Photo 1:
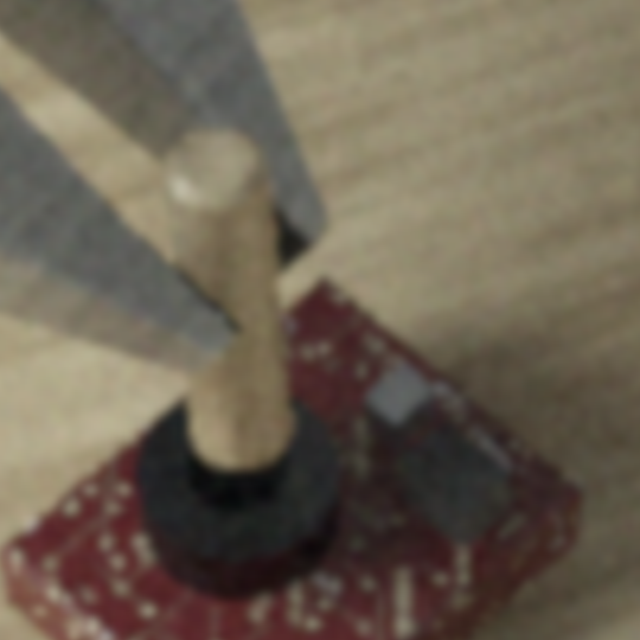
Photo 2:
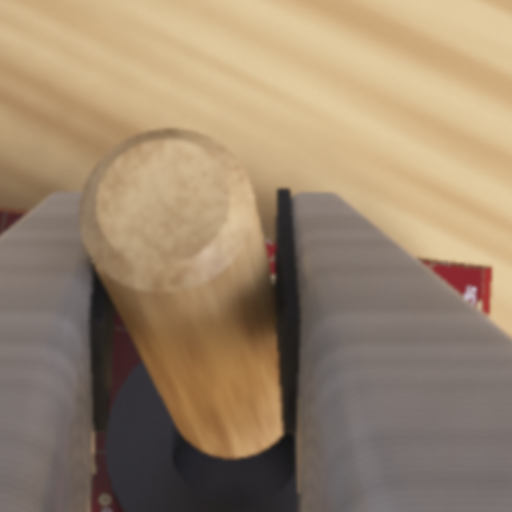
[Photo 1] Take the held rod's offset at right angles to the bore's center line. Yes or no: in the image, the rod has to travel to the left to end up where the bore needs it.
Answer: Yes
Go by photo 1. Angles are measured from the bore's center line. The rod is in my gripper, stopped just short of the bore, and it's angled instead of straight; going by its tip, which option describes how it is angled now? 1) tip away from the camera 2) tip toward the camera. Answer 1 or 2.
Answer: 2
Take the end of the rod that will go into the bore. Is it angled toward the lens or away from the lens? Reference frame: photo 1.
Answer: Toward the lens
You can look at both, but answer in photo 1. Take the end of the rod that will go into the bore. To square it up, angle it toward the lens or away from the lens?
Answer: Away from the lens
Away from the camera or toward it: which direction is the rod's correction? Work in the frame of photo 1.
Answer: Away from the camera.
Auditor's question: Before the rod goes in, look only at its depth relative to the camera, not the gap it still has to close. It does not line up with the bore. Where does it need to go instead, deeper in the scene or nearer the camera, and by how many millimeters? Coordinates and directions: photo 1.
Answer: Deeper in the scene, 0.6 mm
